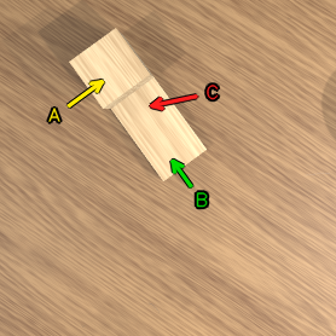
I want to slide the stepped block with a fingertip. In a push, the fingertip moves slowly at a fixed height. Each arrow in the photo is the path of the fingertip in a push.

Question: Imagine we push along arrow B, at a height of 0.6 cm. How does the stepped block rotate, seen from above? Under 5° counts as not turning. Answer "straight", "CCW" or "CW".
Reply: straight
